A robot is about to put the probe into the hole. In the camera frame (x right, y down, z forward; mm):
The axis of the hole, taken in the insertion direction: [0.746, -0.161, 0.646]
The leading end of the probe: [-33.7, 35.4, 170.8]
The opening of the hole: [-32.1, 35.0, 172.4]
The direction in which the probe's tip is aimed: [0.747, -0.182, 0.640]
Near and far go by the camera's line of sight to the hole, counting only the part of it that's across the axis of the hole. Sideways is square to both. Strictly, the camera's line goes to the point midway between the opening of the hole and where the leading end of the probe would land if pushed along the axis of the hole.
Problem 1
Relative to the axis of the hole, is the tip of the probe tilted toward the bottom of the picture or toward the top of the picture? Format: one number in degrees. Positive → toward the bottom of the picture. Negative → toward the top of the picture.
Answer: -1
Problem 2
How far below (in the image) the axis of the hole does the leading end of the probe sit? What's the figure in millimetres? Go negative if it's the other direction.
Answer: 0.1
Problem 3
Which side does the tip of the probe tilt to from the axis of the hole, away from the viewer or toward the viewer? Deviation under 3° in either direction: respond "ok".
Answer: ok
